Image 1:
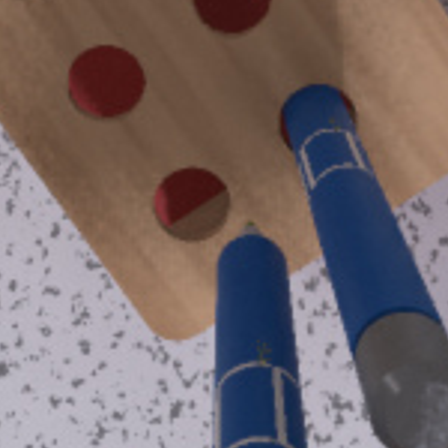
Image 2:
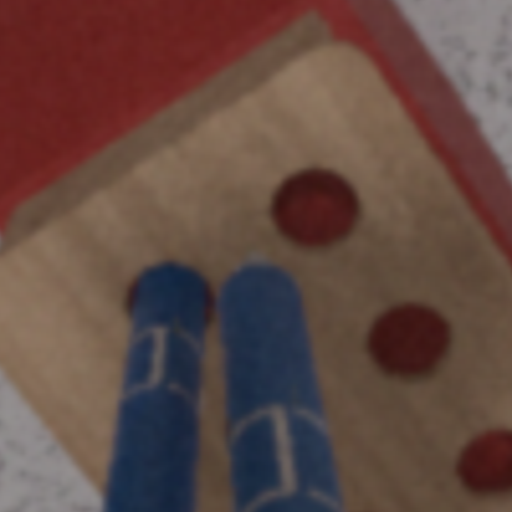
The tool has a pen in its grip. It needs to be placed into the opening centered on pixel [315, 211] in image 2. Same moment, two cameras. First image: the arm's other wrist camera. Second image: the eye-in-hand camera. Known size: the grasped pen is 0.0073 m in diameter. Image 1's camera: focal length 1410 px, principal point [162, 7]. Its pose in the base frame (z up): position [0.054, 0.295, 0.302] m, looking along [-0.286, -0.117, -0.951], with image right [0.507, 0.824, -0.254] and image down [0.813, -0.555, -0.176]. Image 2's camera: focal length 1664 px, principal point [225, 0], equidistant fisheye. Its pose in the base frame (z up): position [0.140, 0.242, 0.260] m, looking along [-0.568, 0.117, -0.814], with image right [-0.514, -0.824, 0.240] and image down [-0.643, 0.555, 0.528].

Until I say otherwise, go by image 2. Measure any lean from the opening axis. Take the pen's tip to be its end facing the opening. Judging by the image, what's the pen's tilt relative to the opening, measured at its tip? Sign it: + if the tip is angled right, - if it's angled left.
-2.2°
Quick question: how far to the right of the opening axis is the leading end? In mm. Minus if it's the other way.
-6.4
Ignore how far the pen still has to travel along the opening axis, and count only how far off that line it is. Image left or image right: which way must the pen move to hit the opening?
Image right
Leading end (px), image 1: [250, 224]
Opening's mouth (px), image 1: [192, 204]
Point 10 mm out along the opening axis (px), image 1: [193, 234]
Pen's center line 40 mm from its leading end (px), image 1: [257, 388]
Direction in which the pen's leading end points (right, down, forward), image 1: [0.05, -0.19, 0.98]
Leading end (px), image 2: [252, 250]
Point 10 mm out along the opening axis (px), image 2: [319, 244]
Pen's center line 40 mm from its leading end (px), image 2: [278, 435]
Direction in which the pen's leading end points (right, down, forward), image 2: [-0.03, -0.20, 0.98]
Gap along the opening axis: 9.2 mm
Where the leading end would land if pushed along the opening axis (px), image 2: [252, 219]
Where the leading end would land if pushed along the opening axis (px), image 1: [245, 197]
